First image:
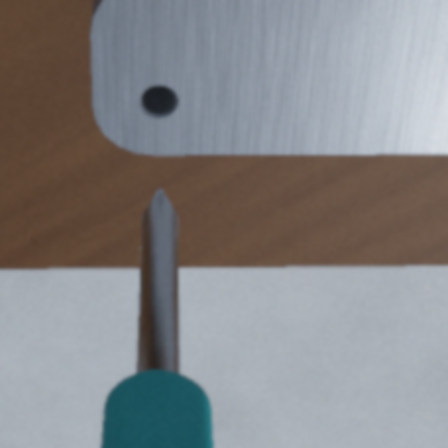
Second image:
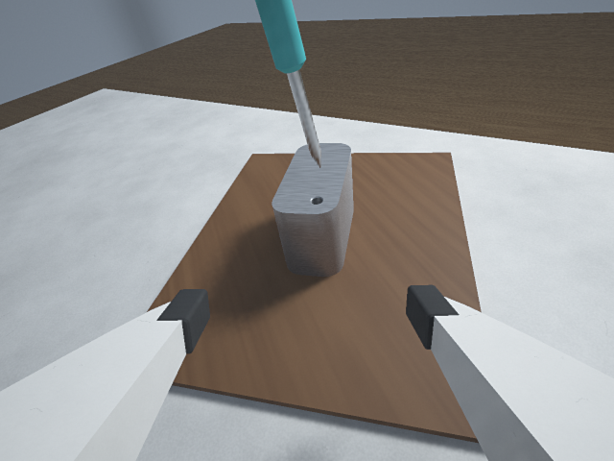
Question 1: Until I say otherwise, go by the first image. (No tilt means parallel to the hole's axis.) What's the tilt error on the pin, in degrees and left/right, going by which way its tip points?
2° right
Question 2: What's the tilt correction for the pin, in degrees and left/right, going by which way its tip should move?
2° left
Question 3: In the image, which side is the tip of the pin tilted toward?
Right
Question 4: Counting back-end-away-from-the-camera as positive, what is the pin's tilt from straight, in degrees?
-8 degrees
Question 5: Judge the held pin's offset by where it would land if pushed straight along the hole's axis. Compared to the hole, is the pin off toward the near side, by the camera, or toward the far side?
Toward the far side, 3 mm.
